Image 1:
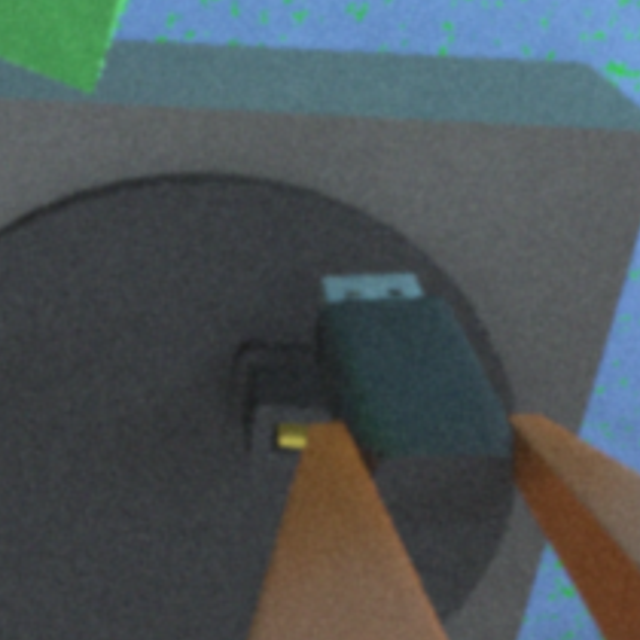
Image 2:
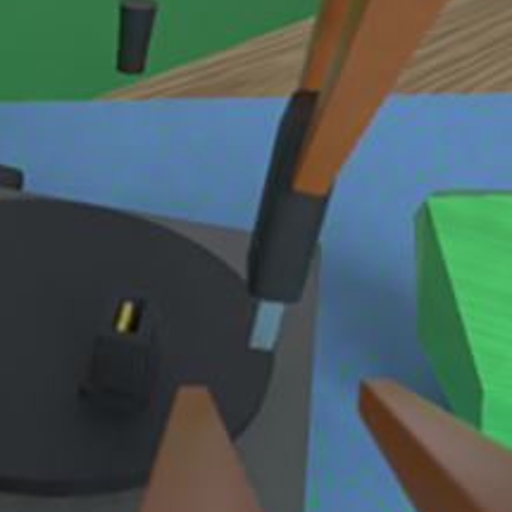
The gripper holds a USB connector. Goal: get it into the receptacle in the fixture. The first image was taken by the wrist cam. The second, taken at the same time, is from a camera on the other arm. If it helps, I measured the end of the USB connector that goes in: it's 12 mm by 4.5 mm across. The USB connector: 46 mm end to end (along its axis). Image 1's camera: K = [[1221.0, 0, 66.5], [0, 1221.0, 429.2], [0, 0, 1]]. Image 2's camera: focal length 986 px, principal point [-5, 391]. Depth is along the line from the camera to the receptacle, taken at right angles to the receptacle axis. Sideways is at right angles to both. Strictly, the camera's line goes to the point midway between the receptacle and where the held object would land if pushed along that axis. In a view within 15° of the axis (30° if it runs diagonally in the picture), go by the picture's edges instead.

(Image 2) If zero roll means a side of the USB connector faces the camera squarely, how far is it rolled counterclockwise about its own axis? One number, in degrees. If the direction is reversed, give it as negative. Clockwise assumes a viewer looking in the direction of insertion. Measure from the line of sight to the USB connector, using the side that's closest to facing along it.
+10
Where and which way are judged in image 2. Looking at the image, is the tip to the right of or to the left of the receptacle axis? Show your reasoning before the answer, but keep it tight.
Tip at [259, 330], receptacle at [129, 313]
Gap along the axis ≈ 3.7 mm
Pushed straight in, it lands at [255, 345]
Its miss has a component of 129.1 px right
Scale that way ≈ 5.03 px/mm
Offset = 129.1 / 5.03 = 25.7 mm
=> Right
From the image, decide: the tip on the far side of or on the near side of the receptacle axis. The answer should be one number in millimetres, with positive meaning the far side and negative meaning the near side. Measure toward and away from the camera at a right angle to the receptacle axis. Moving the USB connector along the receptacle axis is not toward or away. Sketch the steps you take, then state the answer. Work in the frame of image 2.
Image 2: tip at [259, 330], receptacle at [129, 313]
Image 1: tip at [366, 290], receptacle at [315, 440]
Let g be the gap along the axis, d the offset away from image 2's camera, and s the offset to the right in image 2
s ≈ 25.7 mm
In image 2 it looks 0.3 mm out along the axis: 0.82 g + 0.58 d - 0.04 s = 0.3
In image 1 it looks 10.8 mm across the axis (right is positive): -0.95 d + 0.32 s = 10.8
Solving: g = 3.5 mm, d = -2.7 mm
=> -2.7
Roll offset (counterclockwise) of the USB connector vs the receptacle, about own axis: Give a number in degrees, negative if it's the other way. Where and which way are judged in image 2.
+6
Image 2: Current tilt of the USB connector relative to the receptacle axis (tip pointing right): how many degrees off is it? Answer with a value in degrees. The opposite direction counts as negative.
0
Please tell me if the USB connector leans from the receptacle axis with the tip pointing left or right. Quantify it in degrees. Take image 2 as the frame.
0 degrees
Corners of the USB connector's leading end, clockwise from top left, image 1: [320, 277], [414, 273], [411, 304], [319, 308]
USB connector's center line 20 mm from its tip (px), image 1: [393, 363]
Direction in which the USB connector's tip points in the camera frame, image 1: [0.05, -0.52, 0.85]
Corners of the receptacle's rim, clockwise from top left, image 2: [123, 294], [147, 299], [137, 334], [111, 329]
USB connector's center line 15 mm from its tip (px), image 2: [276, 266]
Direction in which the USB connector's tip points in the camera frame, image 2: [-0.04, 0.76, 0.65]
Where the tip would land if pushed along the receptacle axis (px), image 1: [361, 278]
